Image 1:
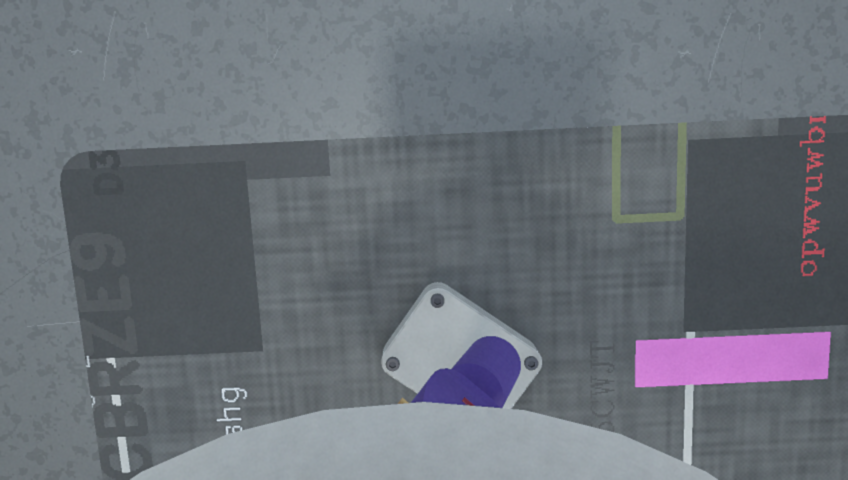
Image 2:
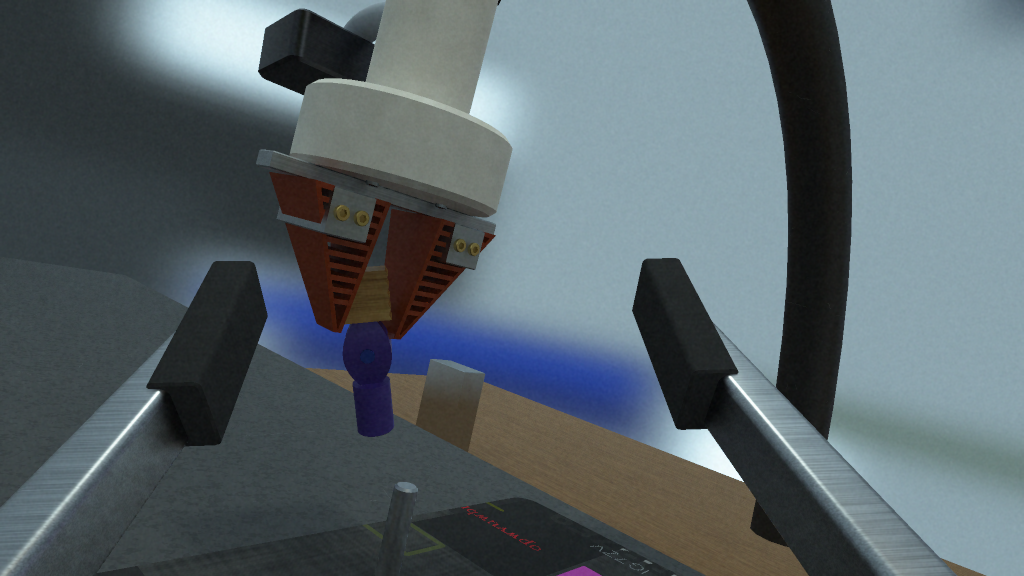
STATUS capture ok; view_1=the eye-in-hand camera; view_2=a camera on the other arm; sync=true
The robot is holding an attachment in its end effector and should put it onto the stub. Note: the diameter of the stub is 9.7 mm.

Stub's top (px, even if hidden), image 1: [484, 431]
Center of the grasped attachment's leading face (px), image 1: [493, 362]
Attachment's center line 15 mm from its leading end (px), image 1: [479, 382]
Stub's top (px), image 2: [406, 485]
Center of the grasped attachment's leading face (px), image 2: [376, 428]
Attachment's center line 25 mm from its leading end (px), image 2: [370, 374]
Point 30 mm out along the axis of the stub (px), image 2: [423, 412]
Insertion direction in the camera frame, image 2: [-0.22, 0.98, 0.00]
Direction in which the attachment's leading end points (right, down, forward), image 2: [0.04, 0.96, 0.26]
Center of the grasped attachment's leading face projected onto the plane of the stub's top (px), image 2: [369, 460]
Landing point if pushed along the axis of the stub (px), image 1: [487, 345]

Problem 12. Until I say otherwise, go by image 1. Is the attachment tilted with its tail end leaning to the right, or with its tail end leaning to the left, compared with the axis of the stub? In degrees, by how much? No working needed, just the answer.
Left, 20 deg

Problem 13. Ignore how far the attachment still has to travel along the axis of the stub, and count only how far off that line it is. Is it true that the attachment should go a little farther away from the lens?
Yes
